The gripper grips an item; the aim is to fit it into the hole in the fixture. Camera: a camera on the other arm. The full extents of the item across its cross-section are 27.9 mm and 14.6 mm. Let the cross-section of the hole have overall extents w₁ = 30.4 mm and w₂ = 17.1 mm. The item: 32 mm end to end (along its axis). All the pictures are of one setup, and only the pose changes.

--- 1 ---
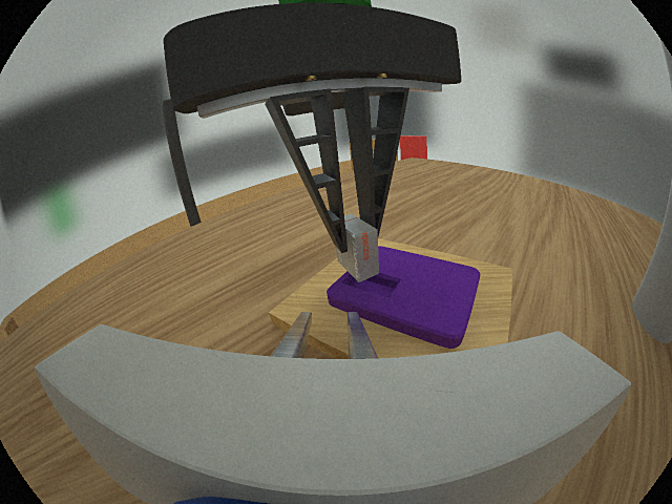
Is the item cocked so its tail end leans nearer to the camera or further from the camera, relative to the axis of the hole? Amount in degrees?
nearer, 3.4°

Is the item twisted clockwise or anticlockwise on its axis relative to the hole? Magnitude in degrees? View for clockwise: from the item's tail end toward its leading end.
clockwise, 27.6°

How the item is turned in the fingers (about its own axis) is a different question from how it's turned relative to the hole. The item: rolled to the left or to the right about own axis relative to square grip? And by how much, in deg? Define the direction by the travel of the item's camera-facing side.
right, 5.4°
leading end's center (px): [357, 268]

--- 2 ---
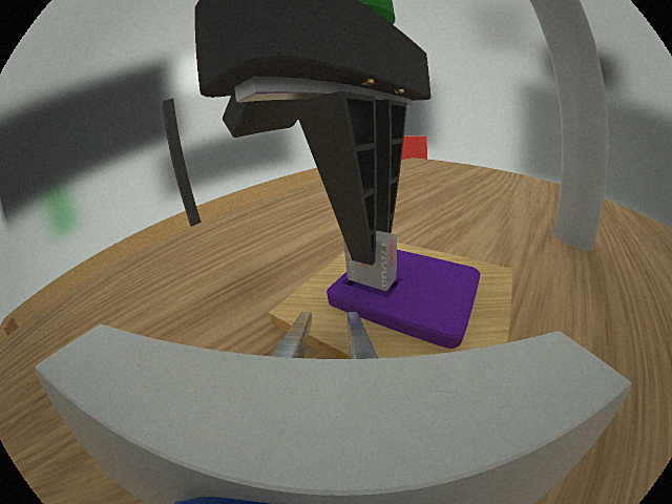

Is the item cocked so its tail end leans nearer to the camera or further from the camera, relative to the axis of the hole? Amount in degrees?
0.0°

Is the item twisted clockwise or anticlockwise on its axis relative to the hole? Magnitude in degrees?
0.0°

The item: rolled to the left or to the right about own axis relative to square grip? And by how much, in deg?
0.0°
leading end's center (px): [371, 280]

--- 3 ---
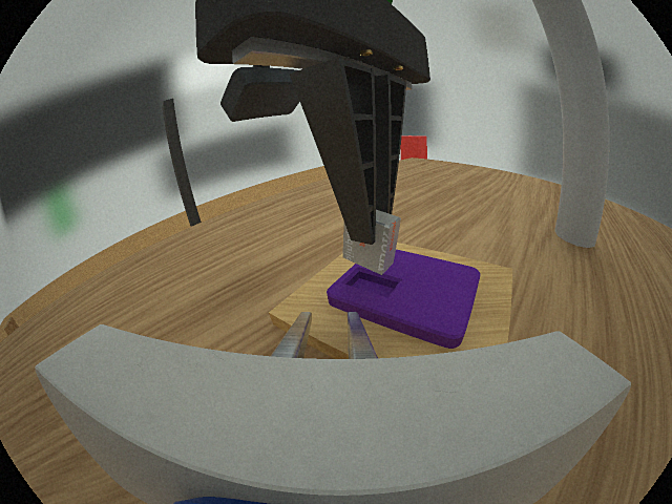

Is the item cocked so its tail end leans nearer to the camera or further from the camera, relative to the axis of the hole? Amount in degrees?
nearer, 4.8°

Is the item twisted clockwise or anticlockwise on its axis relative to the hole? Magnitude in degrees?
clockwise, 1.7°

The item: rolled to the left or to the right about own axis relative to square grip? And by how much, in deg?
left, 1.7°
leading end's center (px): [367, 261]

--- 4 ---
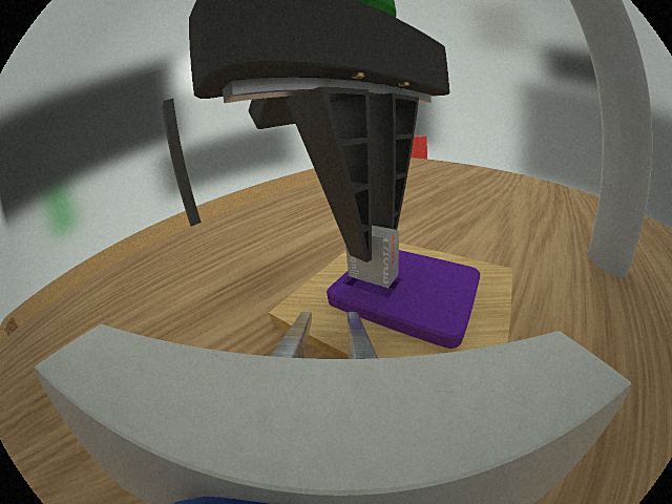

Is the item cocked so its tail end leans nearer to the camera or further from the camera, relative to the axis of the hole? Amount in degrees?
0.0°

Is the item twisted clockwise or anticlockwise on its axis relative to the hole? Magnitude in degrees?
0.0°

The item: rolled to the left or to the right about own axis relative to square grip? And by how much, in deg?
right, 12.0°
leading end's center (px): [373, 276]

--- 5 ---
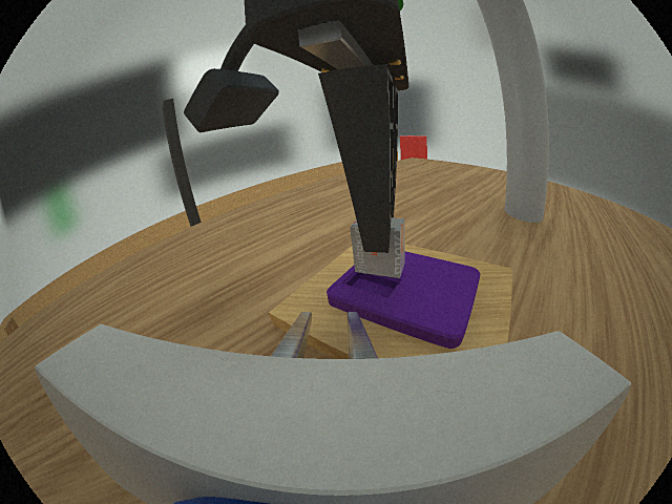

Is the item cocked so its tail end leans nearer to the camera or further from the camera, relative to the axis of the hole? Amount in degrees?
nearer, 2.0°

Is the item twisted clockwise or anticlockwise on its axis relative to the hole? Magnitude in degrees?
anticlockwise, 11.2°

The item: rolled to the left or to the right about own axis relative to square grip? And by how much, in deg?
left, 7.6°
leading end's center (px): [380, 269]

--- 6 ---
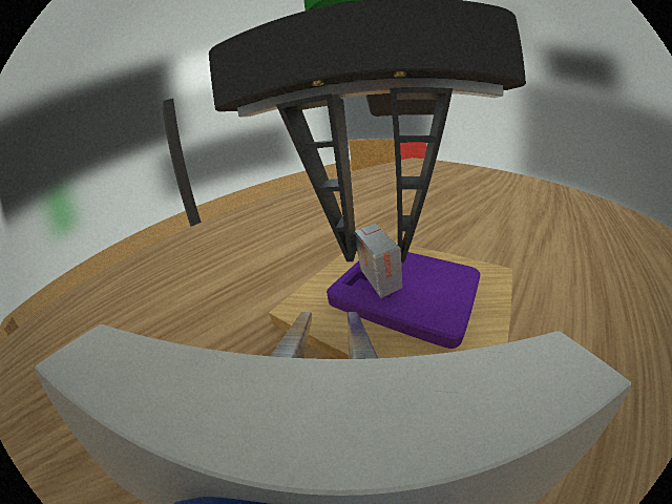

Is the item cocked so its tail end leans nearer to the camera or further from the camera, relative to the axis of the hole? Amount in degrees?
nearer, 10.5°

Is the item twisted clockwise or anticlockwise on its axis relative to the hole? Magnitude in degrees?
clockwise, 35.7°

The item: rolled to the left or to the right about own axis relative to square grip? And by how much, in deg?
right, 32.0°
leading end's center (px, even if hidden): [380, 279]

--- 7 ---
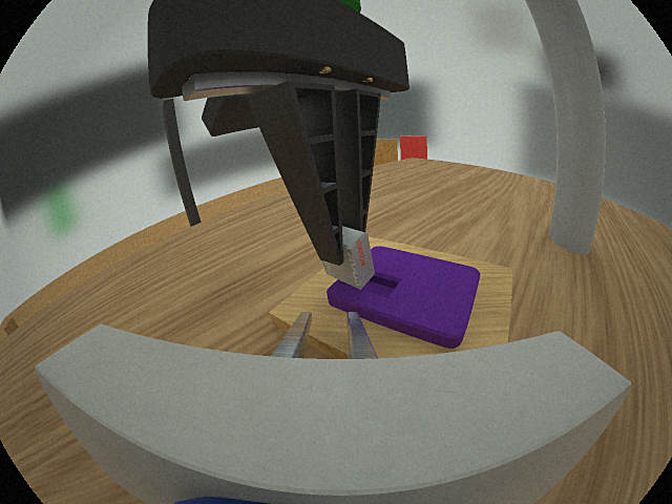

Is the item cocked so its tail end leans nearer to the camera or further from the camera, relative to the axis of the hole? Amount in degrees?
nearer, 10.2°

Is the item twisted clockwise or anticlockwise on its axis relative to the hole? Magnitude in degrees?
clockwise, 6.7°

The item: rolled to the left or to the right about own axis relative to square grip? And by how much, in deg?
left, 6.7°
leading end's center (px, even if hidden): [350, 274]

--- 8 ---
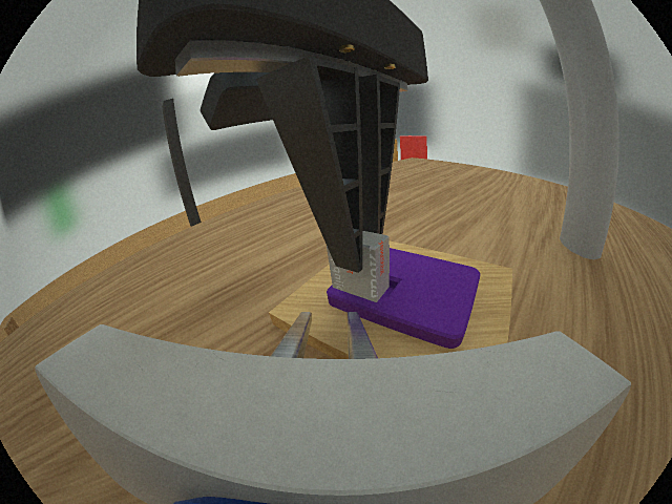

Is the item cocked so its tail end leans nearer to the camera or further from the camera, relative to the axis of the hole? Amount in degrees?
0.0°

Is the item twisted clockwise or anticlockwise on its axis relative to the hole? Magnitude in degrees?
0.0°

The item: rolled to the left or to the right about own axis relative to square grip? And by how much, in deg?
0.0°
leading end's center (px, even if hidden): [360, 288]
